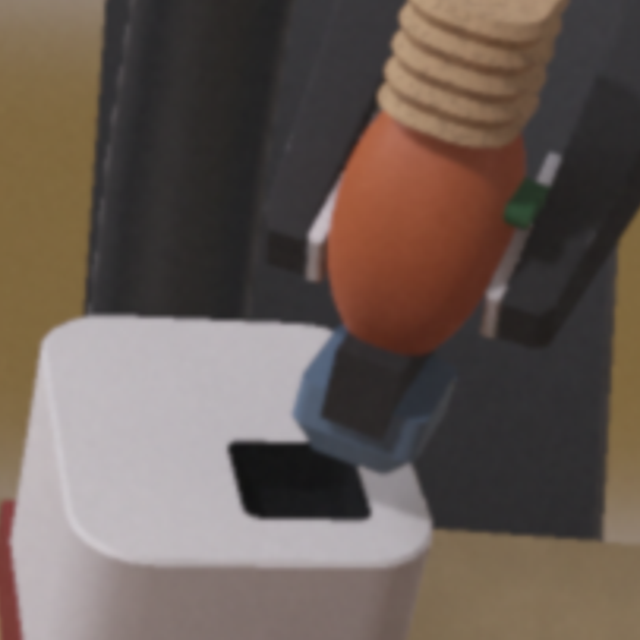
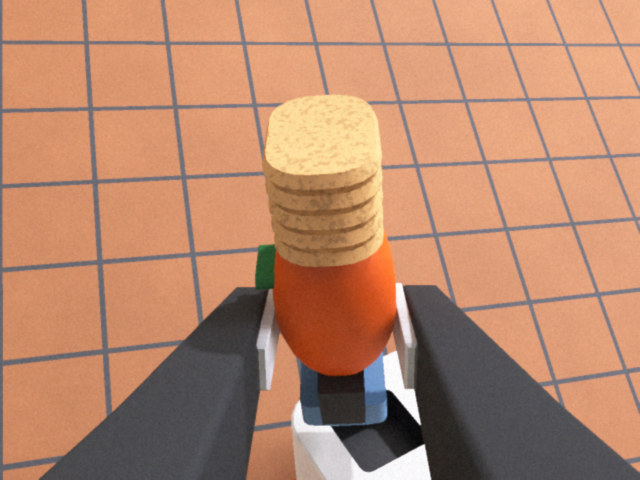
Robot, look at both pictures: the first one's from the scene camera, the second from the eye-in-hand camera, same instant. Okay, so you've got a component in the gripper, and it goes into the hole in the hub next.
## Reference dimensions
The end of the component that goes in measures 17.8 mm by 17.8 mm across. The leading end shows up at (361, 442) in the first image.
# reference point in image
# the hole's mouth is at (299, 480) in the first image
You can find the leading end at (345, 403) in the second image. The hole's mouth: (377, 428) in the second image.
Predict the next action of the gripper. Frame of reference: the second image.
Swing the component's rear end 2° right and 2° farther from the camera, pivoting on its leading end. Roll it 30° counterclockwise, as seen from its rear end. Shift the component 7.3 mm right. Then slide it straight in.
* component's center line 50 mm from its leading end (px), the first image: (453, 119)
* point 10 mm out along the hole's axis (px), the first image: (311, 419)
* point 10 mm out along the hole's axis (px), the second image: (378, 400)
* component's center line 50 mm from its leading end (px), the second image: (329, 229)
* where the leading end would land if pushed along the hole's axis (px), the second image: (345, 428)
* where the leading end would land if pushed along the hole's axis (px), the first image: (349, 497)
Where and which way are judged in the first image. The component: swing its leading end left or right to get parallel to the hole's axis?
right
